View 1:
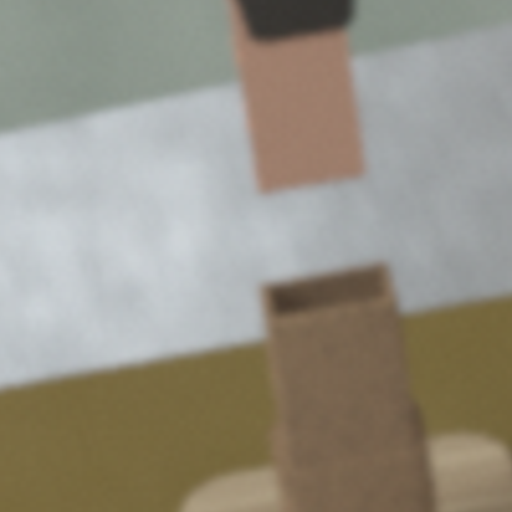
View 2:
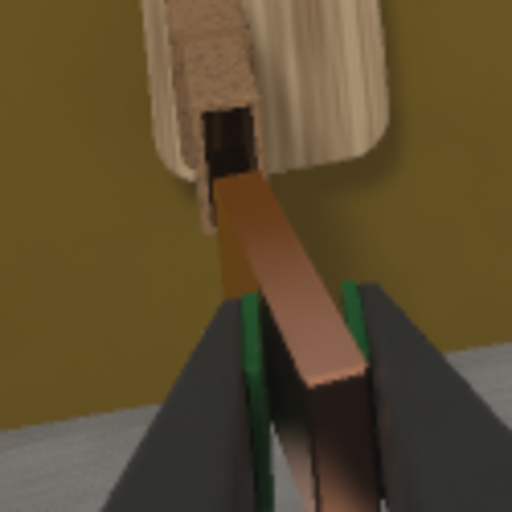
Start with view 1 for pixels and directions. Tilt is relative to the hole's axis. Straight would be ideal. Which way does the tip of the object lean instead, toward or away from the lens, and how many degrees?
Toward the lens, 6°
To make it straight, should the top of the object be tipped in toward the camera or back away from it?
It should be tipped 6 degrees in toward the camera.
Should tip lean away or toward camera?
away
